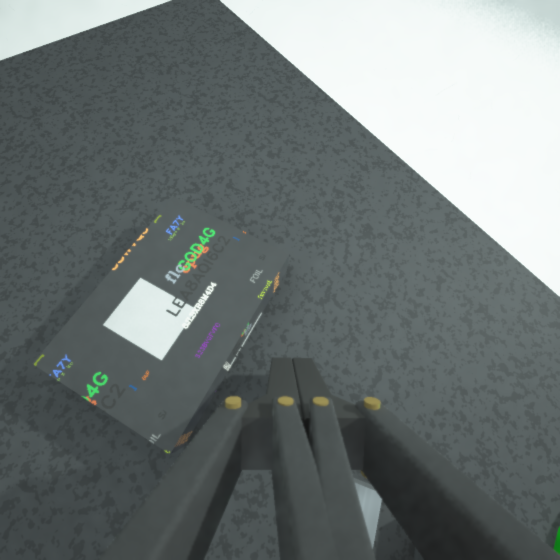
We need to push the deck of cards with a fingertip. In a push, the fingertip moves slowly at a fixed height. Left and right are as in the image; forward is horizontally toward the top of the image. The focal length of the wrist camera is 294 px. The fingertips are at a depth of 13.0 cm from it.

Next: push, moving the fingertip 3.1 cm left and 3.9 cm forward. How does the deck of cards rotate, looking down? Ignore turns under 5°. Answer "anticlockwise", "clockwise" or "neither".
anticlockwise

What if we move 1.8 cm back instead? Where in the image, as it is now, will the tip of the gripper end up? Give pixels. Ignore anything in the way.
[292, 418]
